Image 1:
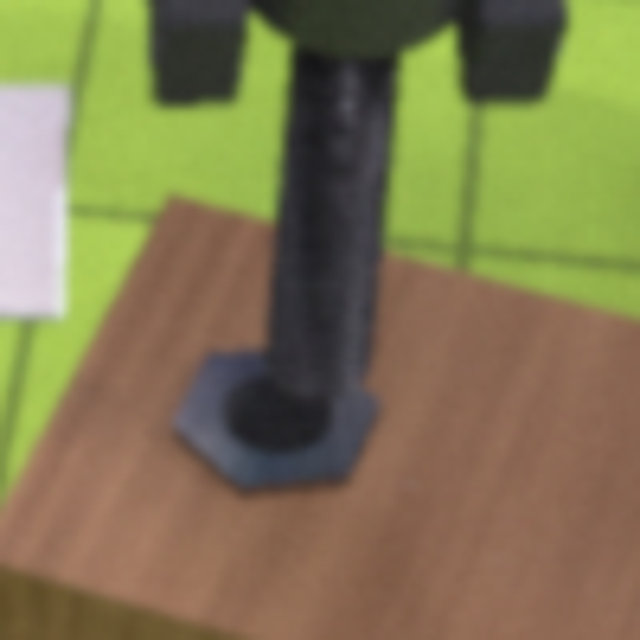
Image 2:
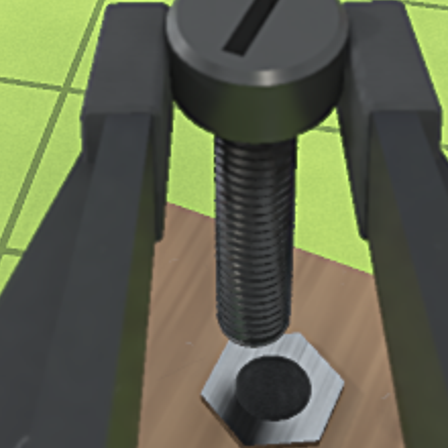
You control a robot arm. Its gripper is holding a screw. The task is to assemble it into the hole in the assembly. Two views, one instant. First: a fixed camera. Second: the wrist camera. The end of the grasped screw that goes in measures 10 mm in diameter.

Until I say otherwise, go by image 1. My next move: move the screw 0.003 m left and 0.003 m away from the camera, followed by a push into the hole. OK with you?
Yes. It's already straight, so go ahead.
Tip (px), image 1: (317, 364)
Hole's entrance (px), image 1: (276, 413)
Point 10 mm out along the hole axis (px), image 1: (280, 337)
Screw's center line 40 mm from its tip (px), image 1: (348, 28)
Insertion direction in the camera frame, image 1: [0.03, 0.78, 0.63]
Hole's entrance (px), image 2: (273, 387)
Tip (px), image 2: (253, 318)
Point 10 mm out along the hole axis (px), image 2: (276, 344)
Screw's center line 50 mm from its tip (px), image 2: (256, 44)
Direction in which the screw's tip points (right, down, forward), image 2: [0.00, 0.71, 0.70]
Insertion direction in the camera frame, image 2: [-0.03, 0.72, 0.69]
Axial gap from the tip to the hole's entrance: 0.010 m
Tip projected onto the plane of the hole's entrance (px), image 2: (250, 363)
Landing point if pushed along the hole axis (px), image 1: (313, 442)
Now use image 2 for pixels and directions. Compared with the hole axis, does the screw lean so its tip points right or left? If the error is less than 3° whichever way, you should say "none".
none
